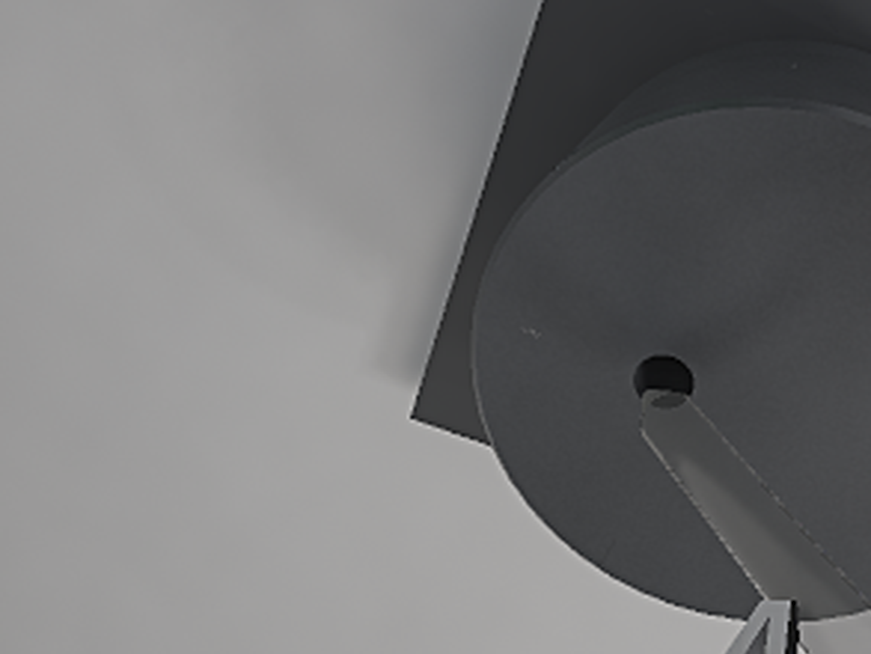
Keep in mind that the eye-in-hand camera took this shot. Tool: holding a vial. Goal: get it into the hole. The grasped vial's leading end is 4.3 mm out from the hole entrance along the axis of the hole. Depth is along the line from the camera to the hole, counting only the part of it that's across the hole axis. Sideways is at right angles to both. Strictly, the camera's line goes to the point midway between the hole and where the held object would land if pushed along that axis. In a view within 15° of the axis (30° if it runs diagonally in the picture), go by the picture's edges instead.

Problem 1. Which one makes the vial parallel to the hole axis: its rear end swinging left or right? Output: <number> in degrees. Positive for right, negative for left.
-31

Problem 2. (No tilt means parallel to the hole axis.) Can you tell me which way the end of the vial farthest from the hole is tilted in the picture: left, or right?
Right
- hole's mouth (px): (663, 381)
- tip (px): (649, 395)
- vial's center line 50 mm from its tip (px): (815, 600)

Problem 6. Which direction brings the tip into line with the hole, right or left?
right

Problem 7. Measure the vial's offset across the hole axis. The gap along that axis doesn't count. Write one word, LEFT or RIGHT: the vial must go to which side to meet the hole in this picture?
RIGHT
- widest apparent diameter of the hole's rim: 61 px
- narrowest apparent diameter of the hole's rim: 53 px
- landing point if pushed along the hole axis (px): (655, 380)
